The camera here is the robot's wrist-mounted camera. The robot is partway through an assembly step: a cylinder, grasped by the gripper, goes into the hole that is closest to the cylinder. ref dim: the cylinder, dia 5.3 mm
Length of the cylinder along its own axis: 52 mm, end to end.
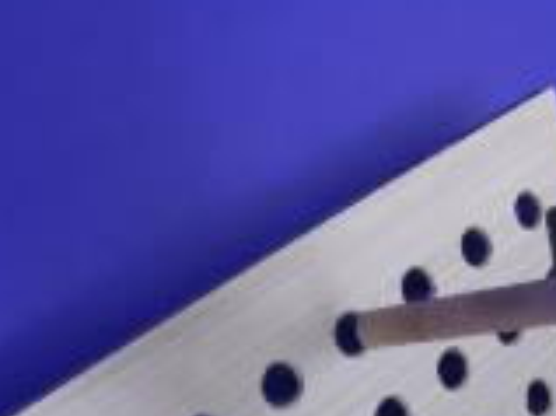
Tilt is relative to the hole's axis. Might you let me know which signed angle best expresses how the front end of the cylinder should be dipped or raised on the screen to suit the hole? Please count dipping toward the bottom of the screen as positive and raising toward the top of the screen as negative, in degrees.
-4°
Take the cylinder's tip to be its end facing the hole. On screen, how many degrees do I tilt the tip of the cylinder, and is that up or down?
4°, up
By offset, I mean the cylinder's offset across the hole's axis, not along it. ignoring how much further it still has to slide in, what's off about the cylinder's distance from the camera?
it's too close
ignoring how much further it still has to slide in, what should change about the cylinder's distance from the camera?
make it farther
